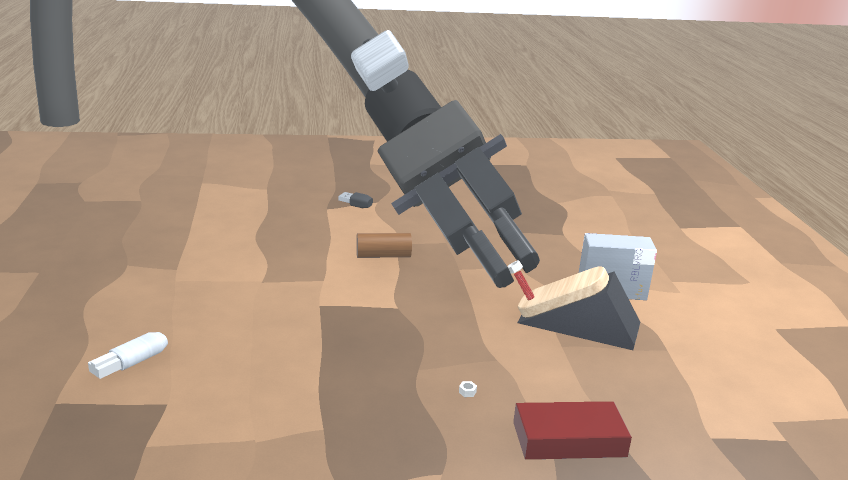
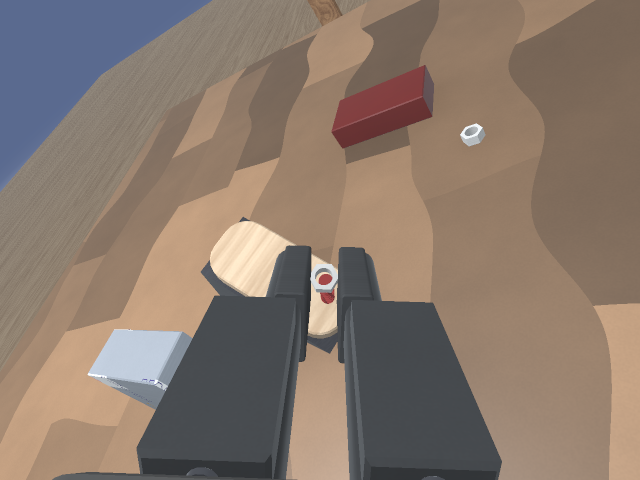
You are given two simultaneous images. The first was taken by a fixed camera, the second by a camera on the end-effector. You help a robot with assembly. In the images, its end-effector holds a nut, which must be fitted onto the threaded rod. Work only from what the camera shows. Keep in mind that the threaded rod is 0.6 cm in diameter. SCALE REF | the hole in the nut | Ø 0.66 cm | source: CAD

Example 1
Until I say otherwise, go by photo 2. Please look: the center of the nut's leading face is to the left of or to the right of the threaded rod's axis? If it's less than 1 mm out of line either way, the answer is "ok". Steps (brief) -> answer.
Leading end at (324, 280), threaded rod at (326, 280)
Gap along the axis ≈ 2.0 mm
Pushed straight on, it lands at (324, 282)
Its miss has a component of 1.6 px to the left
Scale that way ≈ 2.63 px/mm
Offset = 1.6 / 2.63 = 0.6 mm
=> ok
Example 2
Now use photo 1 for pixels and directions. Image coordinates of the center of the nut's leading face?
(516, 270)
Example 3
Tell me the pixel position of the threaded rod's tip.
(517, 273)
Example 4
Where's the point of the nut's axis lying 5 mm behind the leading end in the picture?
(513, 264)
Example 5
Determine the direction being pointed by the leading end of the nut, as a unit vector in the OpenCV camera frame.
[0.49, 0.86, 0.14]
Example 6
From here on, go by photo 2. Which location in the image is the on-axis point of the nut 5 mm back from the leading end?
(323, 276)
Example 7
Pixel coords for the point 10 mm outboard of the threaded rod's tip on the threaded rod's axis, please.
(325, 271)
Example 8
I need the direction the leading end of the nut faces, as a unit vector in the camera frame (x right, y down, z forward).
[0.04, 0.36, 0.93]
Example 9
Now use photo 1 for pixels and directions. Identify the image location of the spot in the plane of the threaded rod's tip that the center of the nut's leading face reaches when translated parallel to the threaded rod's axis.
(518, 272)
